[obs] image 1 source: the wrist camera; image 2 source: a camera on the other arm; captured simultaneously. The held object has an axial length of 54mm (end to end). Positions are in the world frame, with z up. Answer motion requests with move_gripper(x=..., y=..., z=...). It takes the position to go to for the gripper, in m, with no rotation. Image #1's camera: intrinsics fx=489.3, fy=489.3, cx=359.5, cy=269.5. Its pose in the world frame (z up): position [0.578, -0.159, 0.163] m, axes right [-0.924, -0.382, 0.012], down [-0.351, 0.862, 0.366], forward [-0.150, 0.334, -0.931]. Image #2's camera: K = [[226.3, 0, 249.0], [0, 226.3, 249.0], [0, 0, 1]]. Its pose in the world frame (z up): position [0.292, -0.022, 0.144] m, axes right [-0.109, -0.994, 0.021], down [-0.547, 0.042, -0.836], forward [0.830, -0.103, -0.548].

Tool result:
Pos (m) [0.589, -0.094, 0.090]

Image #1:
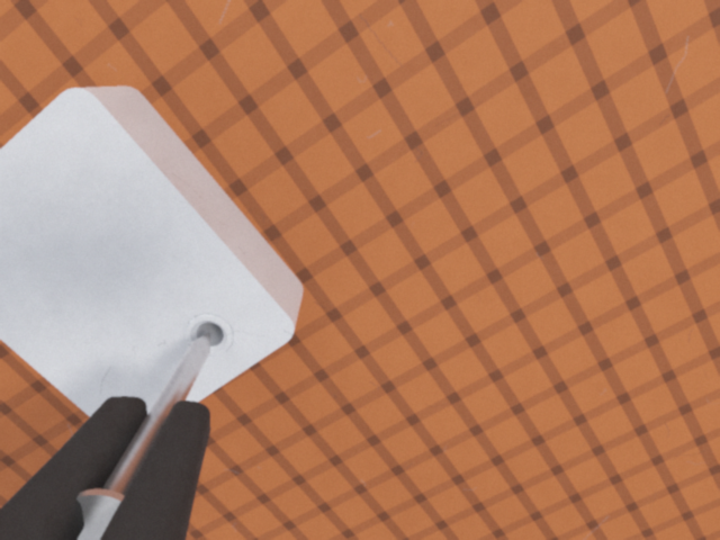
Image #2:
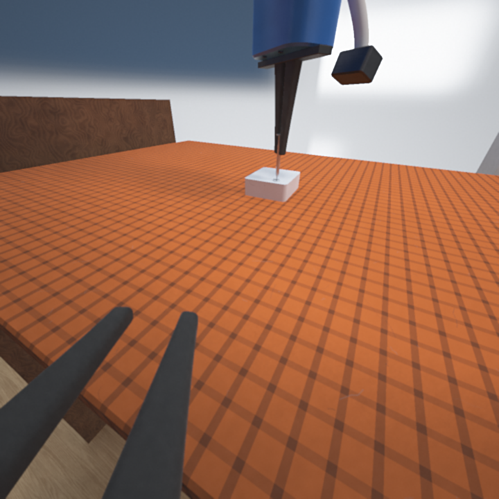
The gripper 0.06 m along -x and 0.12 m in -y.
move_gripper(x=0.529, y=-0.214, z=0.090)
